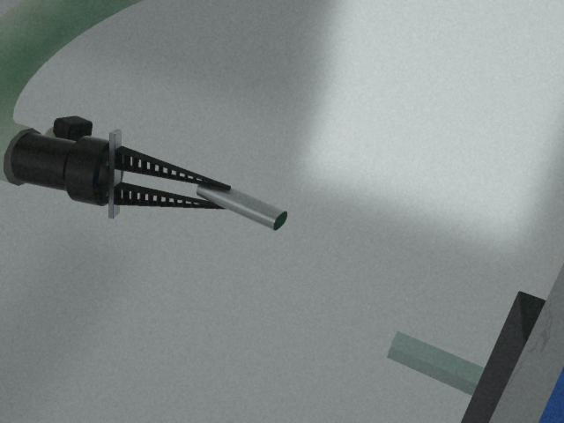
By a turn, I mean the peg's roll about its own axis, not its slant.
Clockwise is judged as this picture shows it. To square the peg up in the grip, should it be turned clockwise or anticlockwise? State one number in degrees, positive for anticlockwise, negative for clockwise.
-10
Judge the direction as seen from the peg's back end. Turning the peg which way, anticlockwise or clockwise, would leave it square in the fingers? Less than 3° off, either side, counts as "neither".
anticlockwise
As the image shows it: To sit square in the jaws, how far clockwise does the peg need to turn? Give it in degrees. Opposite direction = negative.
10
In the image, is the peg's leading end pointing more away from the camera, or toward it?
toward
